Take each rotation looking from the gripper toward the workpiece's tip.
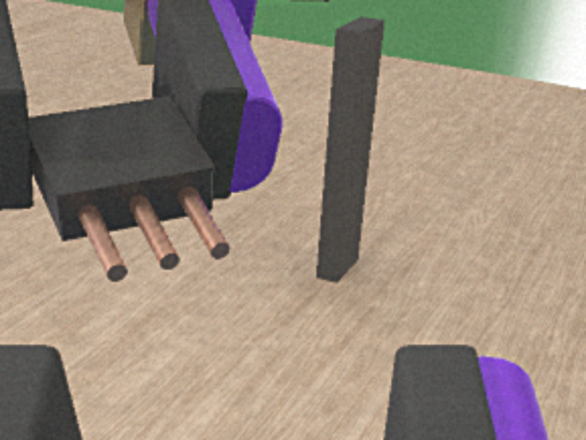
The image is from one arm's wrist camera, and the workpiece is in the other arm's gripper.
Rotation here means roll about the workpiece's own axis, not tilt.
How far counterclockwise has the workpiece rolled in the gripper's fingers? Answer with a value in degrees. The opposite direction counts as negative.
-4
